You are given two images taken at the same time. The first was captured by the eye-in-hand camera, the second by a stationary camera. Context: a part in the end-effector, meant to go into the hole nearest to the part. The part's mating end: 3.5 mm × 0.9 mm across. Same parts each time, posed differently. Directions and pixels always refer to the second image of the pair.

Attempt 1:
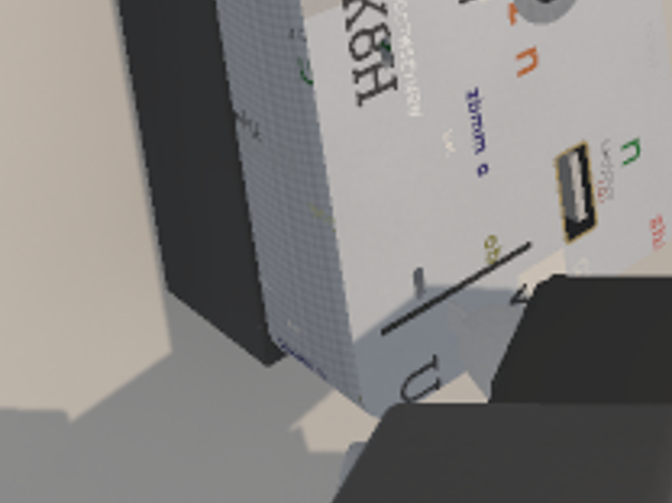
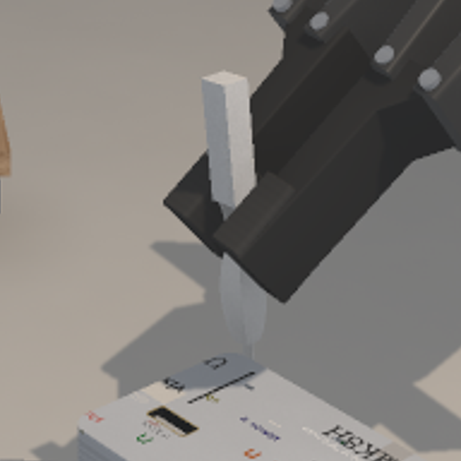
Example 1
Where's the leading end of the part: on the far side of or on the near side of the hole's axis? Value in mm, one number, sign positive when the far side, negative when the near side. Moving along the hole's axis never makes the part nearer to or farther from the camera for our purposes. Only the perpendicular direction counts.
1.1

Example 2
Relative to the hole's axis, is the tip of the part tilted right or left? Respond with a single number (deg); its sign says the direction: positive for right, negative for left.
7.9

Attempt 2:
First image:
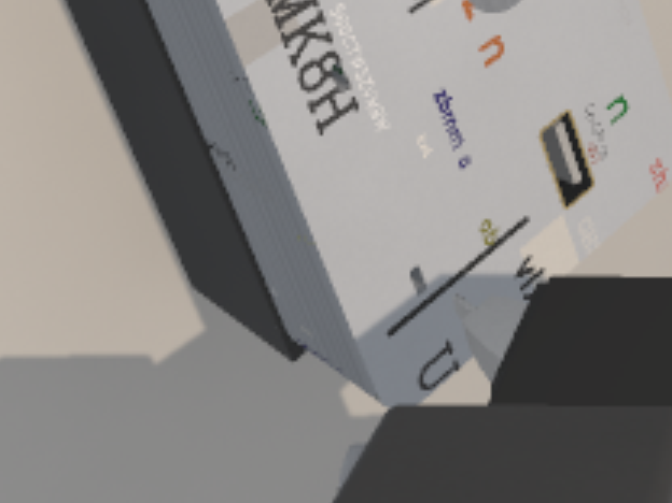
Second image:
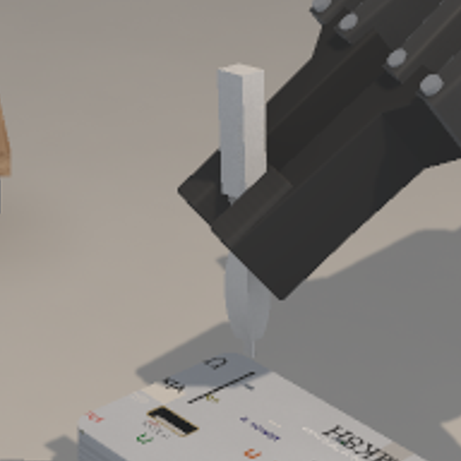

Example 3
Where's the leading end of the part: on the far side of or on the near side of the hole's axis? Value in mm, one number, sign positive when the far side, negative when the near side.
0.0

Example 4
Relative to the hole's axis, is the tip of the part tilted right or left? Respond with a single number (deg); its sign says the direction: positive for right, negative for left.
5.2

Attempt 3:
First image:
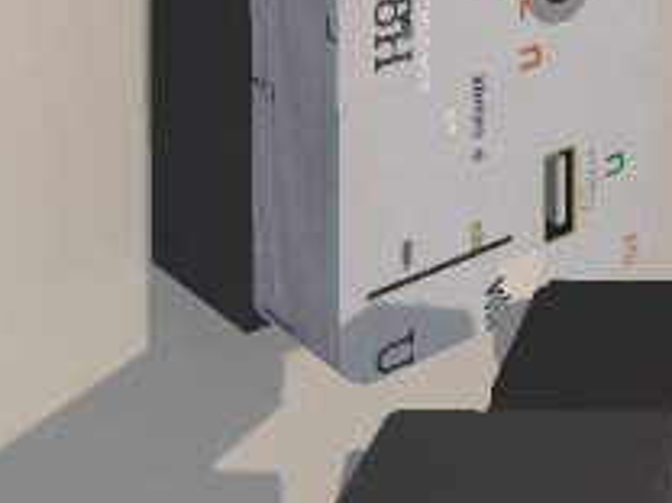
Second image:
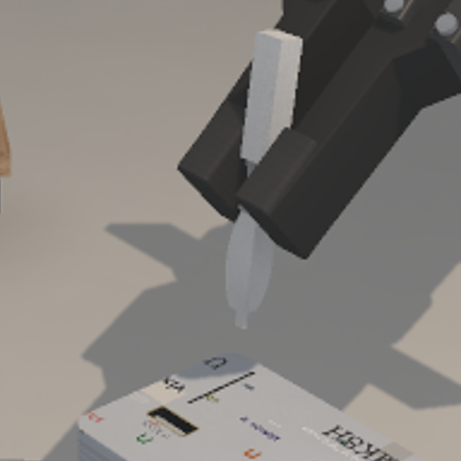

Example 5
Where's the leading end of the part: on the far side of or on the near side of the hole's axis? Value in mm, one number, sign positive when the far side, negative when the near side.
-0.4

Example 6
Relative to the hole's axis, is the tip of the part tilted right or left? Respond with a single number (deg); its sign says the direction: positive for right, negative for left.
-3.6

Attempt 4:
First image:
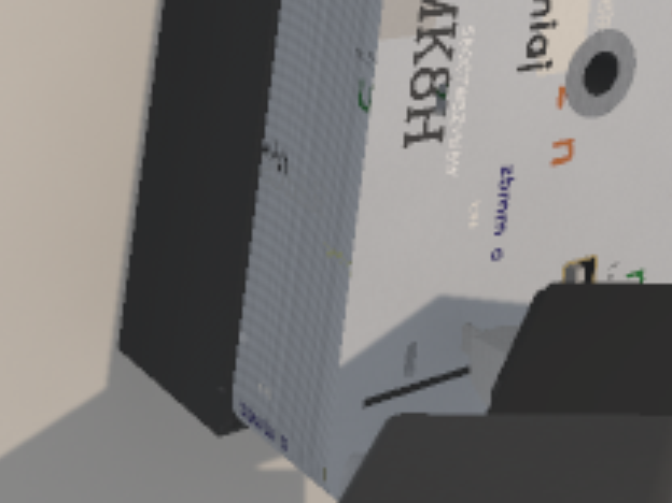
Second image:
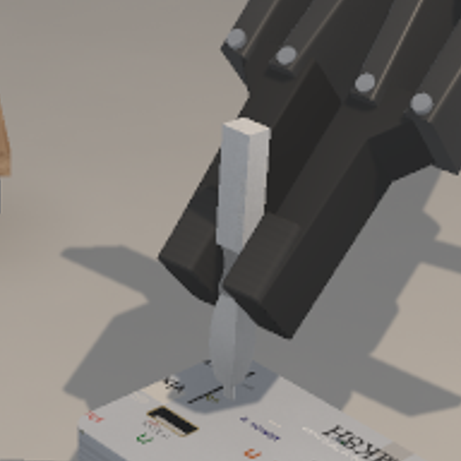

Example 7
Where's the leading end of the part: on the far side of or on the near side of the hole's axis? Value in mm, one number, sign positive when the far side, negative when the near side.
-5.8

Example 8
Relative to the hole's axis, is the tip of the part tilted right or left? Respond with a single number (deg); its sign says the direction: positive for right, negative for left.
-0.2
